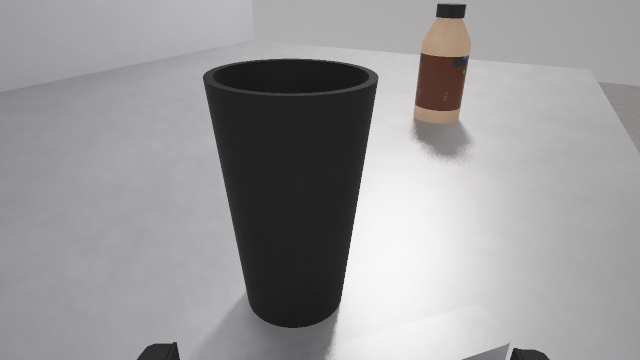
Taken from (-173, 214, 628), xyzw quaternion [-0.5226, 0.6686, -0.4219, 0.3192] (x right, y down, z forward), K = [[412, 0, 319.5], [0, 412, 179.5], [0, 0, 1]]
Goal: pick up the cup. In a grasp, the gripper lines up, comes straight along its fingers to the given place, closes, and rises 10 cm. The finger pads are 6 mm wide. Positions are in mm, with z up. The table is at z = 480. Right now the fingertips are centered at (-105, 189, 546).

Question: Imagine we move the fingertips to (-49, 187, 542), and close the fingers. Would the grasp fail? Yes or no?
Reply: Yes
